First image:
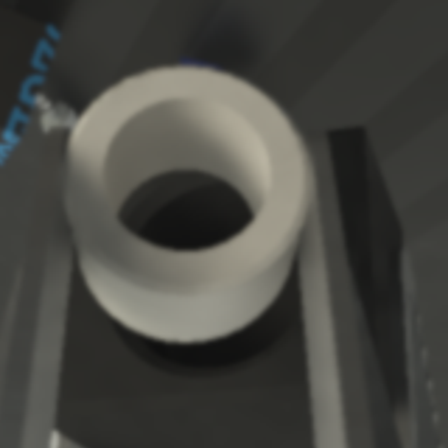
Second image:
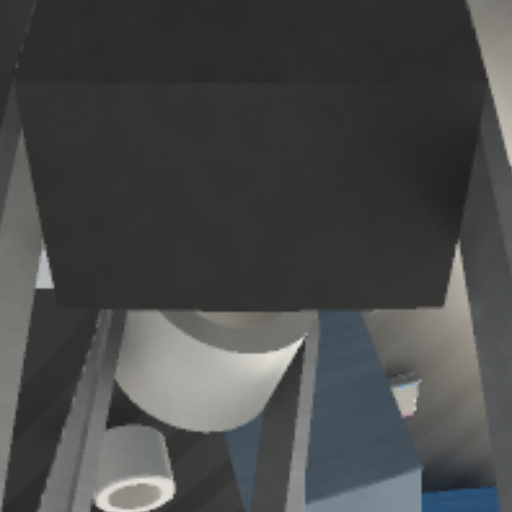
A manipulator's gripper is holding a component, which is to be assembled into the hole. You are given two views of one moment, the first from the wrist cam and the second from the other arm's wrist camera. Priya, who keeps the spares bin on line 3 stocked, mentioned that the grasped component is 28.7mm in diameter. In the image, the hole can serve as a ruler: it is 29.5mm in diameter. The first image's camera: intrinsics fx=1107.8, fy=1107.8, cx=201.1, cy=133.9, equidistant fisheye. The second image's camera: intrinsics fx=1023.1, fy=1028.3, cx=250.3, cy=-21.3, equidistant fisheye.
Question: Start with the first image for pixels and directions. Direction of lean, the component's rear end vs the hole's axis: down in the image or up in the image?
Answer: Down

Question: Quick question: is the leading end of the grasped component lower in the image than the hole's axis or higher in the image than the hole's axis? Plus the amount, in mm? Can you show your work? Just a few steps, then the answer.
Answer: Leading end at (185, 235), hole at (211, 267)
Gap along the axis ≈ 14.7 mm
Pushed straight in, it lands at (218, 277)
Its miss has a component of 11.6 px down in the image
Scale that way ≈ 6.38 px/mm
Offset = 11.6 / 6.38 = 1.8 mm
So: Lower, 1.8 mm

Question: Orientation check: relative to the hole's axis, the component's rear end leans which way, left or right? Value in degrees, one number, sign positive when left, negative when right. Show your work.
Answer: Leading end at (185, 235)
20 mm back along its center line: (186, 176)
If it were straight, that would be at (130, 165)
The difference has a component of 52.9 px right
At about 8.23 px/mm, that's 52.9 / 8.23 = 6.4 mm
Its rear end leans asin(6.4 / 20) = 19° that way, so its leading end points left
So: -19
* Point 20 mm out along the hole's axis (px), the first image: (164, 207)
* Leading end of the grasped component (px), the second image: (229, 281)
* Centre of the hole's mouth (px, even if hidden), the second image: (235, 207)
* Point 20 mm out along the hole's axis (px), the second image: (236, 294)
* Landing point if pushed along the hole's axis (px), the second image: (227, 216)

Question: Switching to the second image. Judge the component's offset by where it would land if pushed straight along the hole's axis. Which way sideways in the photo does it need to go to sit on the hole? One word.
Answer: right

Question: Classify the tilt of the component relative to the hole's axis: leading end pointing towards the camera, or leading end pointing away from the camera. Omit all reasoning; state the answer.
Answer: Away

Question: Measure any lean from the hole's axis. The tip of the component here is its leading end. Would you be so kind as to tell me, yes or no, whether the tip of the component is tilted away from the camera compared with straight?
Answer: Yes
